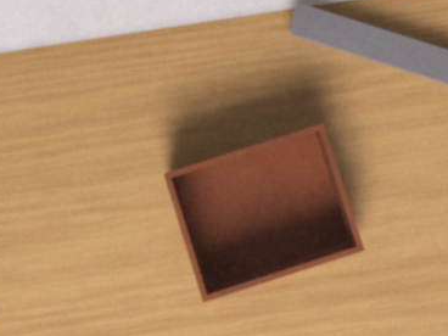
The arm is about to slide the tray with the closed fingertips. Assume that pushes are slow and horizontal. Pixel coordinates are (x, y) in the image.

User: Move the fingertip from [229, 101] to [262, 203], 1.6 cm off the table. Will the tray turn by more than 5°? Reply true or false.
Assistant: false

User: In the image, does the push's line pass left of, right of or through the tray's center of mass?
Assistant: Through it

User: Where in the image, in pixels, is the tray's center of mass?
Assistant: [262, 209]

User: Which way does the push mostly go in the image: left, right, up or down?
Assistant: down
